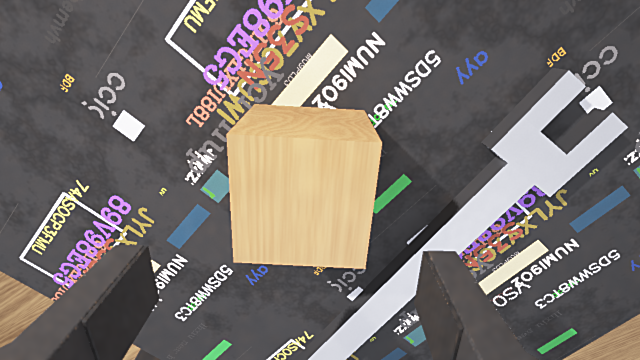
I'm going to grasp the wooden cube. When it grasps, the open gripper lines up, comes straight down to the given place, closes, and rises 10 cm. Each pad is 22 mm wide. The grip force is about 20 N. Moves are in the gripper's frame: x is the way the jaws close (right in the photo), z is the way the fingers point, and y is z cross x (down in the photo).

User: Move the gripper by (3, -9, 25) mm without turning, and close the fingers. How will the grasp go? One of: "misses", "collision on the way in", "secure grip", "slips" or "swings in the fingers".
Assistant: misses
